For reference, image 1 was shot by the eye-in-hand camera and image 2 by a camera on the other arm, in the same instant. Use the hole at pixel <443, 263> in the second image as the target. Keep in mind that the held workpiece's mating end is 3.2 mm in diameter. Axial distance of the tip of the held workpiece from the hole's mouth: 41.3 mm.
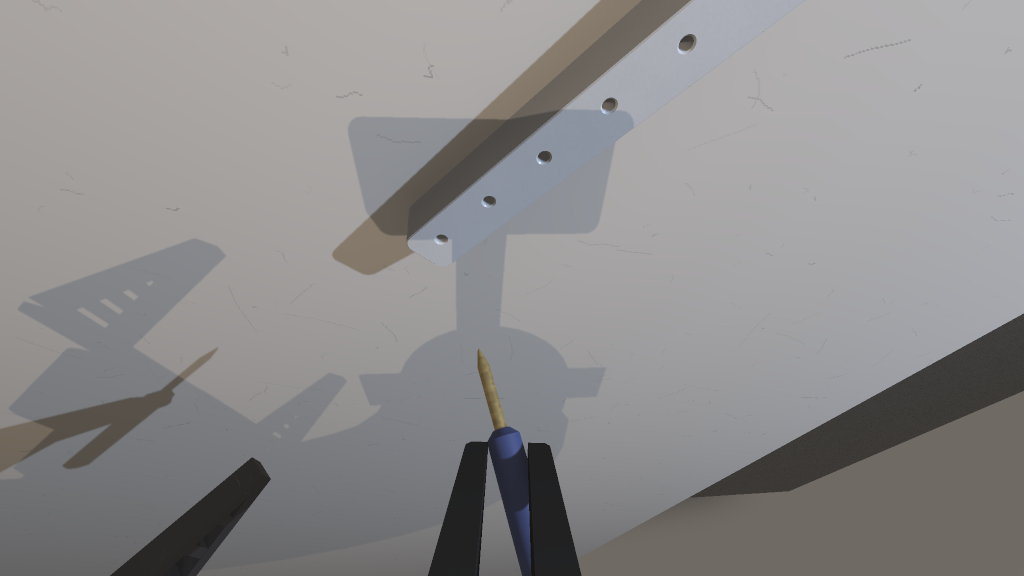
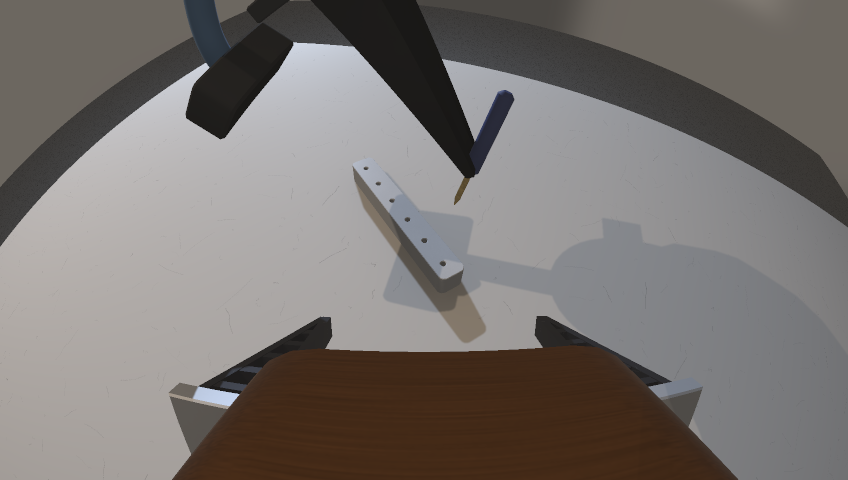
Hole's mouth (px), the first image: [441, 239]
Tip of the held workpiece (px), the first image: [478, 349]
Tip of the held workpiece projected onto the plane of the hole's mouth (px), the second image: [447, 251]

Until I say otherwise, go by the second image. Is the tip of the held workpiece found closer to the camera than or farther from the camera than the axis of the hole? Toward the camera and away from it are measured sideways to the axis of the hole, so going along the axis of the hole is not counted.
Farther

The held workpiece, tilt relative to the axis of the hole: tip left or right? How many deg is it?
15° left

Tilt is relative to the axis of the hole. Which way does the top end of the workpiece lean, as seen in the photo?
Right
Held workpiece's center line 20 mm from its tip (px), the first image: [499, 424]
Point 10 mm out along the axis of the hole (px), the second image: [444, 253]
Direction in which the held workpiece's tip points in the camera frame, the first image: [-0.29, -0.87, 0.39]
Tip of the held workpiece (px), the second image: [454, 204]
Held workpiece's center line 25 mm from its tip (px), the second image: [472, 166]

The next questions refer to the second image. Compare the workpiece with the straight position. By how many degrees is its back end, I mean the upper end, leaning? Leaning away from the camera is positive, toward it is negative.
+11°

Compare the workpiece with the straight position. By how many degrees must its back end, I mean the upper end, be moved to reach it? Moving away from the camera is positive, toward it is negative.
-11°
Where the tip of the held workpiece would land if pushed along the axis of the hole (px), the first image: [471, 241]
